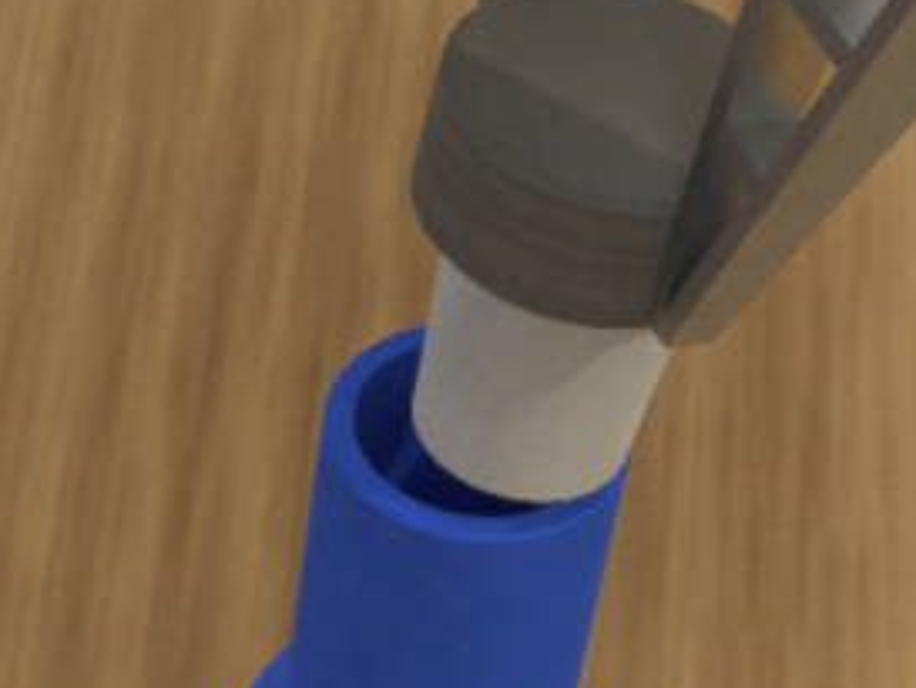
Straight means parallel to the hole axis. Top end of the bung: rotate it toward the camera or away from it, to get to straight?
Toward
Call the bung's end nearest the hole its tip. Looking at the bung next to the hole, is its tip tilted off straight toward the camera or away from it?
Its tip is tilted off toward the camera.
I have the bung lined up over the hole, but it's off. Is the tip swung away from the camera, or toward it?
Toward the camera.
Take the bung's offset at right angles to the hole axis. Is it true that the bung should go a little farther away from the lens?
Yes
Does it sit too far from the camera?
No.
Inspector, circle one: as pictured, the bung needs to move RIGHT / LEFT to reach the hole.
Left
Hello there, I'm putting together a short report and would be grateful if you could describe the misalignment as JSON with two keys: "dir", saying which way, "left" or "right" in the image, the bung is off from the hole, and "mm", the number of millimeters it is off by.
{"dir": "right", "mm": 3.9}
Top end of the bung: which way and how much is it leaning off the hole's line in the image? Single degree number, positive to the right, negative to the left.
5°
